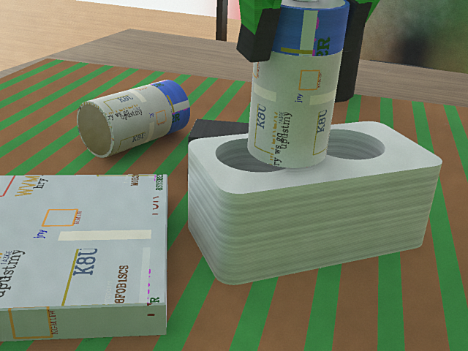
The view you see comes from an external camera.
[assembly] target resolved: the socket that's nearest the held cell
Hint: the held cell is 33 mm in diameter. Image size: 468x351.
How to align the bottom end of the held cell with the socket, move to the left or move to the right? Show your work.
Leading end at (286, 149), socket at (255, 154)
Gap along the axis ≈ 1.7 mm
Pushed straight in, it lands at (286, 153)
Its miss has a component of 30.2 px to the right
Scale that way ≈ 2.4 px/mm
Offset = 30.2 / 2.4 = 12.6 mm
Answer: left

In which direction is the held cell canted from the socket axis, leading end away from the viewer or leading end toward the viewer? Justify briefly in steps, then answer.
If it were straight, the held cell would be seen about 66° from end-on
It's seen about 64° from end-on
Its rear end leans 66 - 64 = 2° toward the viewer, so its leading end points away from the viewer
Answer: away

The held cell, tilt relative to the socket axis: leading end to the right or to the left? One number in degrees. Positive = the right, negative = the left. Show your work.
Leading end at (286, 149)
50 mm back along its center line: (300, 29)
If it were straight, that would be at (298, 28)
The difference has a component of 1.8 px to the right
At about 2.69 px/mm, that's 1.8 / 2.69 = 0.7 mm
Its rear end leans asin(0.7 / 50) = 1° that way, so its leading end points to the left
Answer: -1

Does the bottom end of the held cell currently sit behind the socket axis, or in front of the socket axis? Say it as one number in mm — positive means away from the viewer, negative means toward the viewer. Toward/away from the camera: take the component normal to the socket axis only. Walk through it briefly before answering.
Leading end at (286, 149), socket at (255, 154)
Gap along the axis ≈ 1.7 mm
Pushed straight in, it lands at (286, 153)
Its miss has a component of 3.2 px away from the viewer
Scale that way ≈ 0.98 px/mm
Offset = 3.2 / 0.98 = 3.3 mm
Answer: +3.3
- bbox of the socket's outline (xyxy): [215, 138, 296, 172]
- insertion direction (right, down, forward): [-0.05, 0.89, 0.45]
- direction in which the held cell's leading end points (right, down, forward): [-0.05, 0.87, 0.49]
